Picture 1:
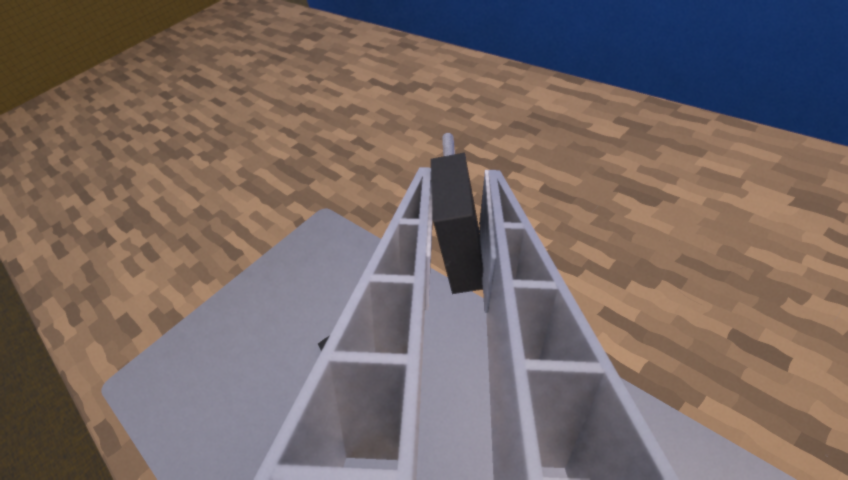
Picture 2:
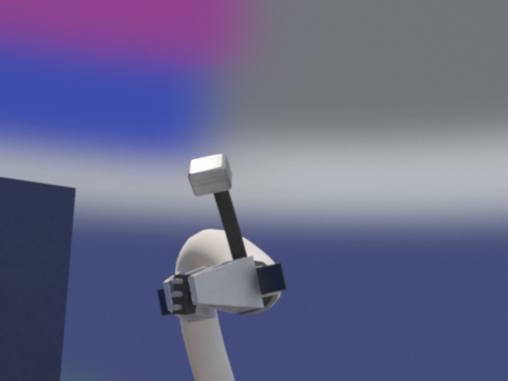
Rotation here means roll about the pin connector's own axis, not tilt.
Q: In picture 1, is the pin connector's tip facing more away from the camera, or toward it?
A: Away
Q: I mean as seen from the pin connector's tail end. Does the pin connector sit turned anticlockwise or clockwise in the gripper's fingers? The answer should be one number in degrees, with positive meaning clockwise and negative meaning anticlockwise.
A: -13
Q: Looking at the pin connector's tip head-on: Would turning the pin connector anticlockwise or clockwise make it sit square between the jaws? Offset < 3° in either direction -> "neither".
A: Anticlockwise
